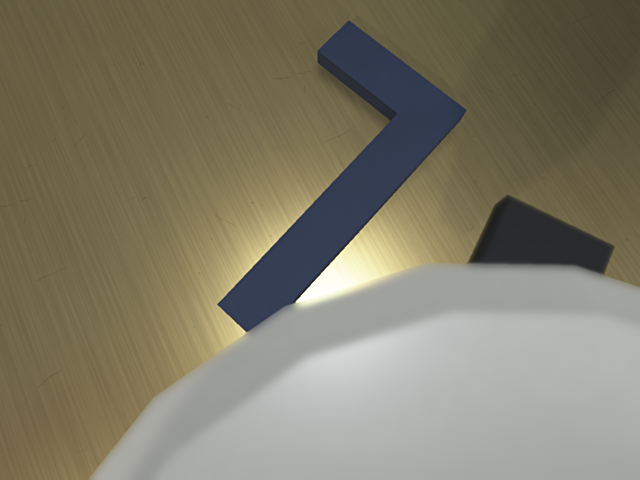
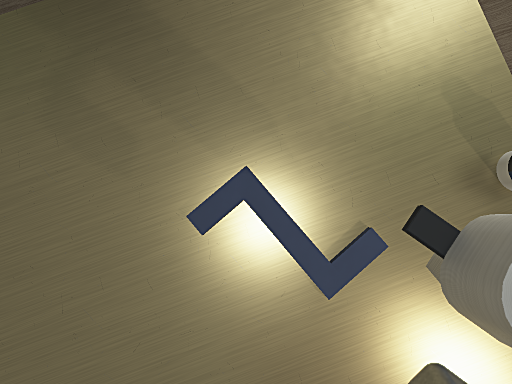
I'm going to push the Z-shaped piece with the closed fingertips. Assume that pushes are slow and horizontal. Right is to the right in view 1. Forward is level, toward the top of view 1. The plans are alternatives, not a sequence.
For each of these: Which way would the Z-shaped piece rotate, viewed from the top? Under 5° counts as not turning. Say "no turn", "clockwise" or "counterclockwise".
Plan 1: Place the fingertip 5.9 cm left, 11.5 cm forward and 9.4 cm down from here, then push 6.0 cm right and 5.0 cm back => counterclockwise
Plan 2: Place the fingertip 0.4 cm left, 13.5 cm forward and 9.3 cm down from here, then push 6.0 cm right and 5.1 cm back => clockwise
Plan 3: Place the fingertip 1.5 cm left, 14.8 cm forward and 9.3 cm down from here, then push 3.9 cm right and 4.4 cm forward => clockwise
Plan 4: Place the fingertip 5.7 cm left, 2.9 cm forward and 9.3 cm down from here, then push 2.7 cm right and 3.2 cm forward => no turn
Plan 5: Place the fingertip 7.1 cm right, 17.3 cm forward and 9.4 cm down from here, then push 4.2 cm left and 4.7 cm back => no turn
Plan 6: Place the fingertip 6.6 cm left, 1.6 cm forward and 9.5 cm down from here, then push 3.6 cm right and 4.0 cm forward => no turn
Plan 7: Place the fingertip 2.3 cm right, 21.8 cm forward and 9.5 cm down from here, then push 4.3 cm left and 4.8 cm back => counterclockwise
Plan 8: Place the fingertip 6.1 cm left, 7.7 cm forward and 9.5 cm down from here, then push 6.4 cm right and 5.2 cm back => counterclockwise
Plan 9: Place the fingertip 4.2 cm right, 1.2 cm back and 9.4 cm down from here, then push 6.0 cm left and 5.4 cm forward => clockwise
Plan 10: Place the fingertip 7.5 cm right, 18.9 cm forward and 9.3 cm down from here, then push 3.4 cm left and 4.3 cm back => no turn
